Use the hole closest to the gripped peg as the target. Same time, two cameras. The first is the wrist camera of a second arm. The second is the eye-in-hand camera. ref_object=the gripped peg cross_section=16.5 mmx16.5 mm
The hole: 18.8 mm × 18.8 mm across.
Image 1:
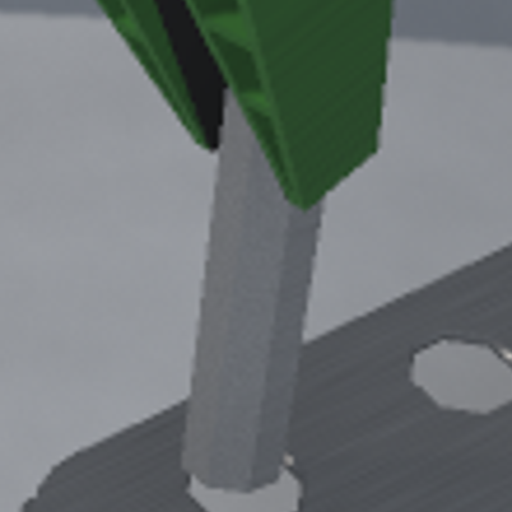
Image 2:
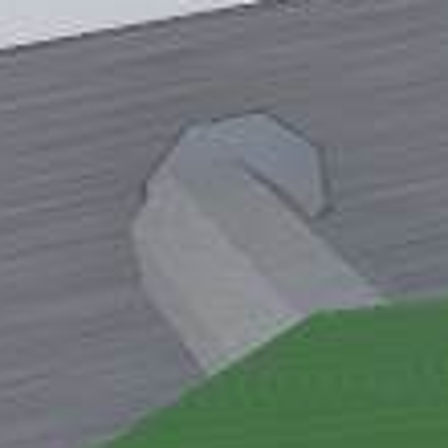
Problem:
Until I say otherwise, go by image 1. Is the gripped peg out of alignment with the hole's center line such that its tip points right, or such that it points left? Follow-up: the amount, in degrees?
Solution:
2° right
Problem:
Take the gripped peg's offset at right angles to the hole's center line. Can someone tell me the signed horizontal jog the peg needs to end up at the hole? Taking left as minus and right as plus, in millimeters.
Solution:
+3.1 mm
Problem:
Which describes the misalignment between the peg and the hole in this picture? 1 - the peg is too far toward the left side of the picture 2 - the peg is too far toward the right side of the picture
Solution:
1
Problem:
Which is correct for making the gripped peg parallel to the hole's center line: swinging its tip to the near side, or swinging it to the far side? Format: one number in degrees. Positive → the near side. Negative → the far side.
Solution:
-11
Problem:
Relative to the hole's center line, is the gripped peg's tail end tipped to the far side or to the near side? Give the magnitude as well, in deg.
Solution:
11° to the far side
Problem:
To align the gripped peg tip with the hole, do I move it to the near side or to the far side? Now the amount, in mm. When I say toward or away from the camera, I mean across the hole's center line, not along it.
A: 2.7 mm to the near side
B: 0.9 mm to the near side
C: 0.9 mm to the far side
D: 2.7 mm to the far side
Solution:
D
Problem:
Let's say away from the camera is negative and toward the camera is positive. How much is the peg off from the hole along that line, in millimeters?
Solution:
+2.7 mm
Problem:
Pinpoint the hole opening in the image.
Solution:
[246, 481]
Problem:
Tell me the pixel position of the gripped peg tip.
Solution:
[231, 461]
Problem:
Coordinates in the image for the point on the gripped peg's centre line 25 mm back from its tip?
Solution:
[249, 338]
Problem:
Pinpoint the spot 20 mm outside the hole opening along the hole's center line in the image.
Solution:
[262, 402]
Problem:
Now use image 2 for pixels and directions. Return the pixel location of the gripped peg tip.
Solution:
[214, 237]
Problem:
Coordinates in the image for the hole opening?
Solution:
[240, 201]
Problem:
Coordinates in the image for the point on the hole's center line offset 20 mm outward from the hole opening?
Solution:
[278, 291]
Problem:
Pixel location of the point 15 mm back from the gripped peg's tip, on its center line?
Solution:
[254, 281]
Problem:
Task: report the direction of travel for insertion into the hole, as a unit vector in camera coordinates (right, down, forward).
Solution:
[-0.33, -0.54, 0.77]
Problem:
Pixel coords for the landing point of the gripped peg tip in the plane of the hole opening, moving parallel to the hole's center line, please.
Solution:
[202, 205]
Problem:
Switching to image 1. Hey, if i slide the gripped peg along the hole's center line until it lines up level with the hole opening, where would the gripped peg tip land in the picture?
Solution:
[226, 489]
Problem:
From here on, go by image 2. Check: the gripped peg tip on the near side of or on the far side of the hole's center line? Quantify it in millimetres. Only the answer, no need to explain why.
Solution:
1.1 mm to the near side
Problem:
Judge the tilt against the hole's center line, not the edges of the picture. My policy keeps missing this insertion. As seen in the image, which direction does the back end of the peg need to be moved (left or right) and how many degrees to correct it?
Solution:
Left, 8 degrees
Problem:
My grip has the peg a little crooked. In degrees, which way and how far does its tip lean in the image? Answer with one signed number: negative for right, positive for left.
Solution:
8°
